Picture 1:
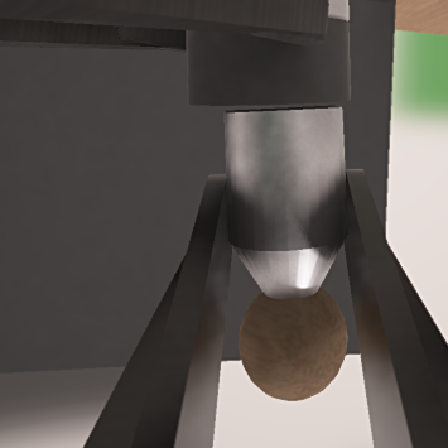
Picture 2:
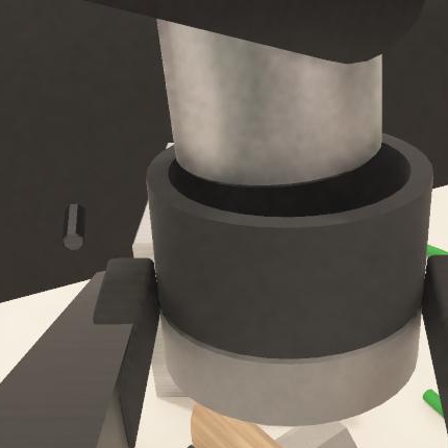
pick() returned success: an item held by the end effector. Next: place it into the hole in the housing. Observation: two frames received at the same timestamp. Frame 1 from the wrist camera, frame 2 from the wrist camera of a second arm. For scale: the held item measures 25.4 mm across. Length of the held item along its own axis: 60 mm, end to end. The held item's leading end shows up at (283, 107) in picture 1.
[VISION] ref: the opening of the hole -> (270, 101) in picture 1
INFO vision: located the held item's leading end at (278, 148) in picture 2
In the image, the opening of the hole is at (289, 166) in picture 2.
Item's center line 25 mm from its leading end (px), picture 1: (288, 225)
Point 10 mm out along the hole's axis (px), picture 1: (271, 148)
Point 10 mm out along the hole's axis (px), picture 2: (288, 84)
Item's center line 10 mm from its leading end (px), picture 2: (272, 67)
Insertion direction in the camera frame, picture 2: [0.02, 0.87, 0.49]
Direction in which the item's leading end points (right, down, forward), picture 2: [0.07, 0.86, 0.50]
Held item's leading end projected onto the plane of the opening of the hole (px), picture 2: (278, 159)
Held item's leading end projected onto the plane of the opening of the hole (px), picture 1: (283, 101)
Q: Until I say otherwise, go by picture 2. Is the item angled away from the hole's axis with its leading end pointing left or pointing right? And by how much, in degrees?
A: 3.0° right
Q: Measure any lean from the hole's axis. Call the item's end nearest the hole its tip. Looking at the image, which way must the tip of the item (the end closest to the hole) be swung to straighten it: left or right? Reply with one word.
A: left
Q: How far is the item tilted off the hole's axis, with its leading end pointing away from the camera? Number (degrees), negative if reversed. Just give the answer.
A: 0.6
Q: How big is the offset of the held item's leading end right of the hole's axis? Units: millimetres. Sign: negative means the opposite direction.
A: -1
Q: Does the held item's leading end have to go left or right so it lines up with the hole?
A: Right
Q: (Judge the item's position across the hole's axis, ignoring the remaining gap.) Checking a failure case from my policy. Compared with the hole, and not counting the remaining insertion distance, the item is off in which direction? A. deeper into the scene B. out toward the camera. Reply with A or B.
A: A
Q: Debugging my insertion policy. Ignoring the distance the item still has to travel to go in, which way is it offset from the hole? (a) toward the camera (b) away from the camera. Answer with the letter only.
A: b
